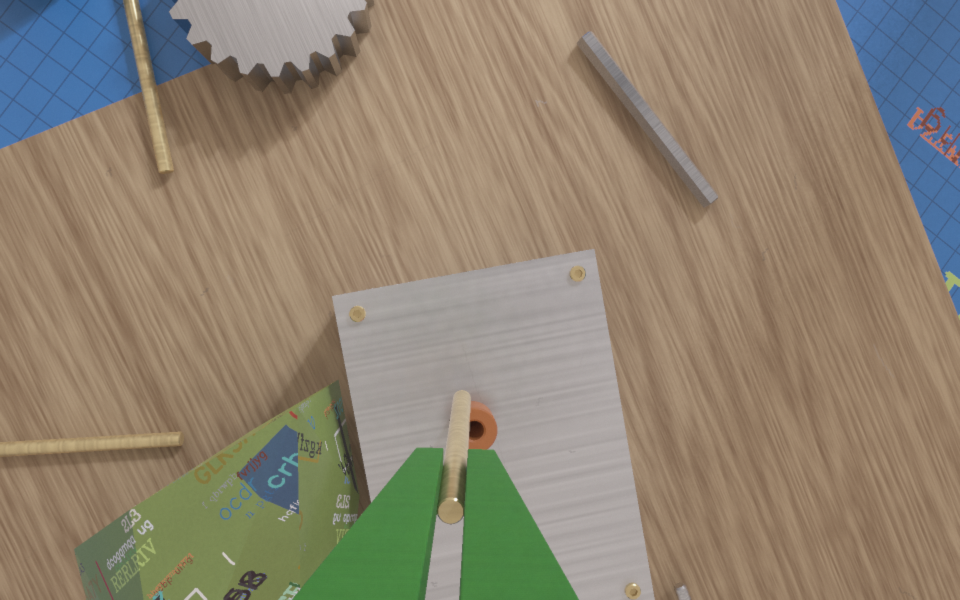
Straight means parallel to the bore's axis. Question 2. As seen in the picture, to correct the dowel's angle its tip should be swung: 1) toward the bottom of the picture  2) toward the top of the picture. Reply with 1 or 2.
1
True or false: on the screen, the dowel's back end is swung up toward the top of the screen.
False
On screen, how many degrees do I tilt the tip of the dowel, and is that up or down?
6°, down
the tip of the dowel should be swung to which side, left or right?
left
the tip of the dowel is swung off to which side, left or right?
right
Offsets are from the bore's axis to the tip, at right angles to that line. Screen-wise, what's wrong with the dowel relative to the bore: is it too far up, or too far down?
It's too far up on the screen.
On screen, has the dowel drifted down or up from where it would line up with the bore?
Up
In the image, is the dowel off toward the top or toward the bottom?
Top
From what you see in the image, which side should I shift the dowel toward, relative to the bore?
The right
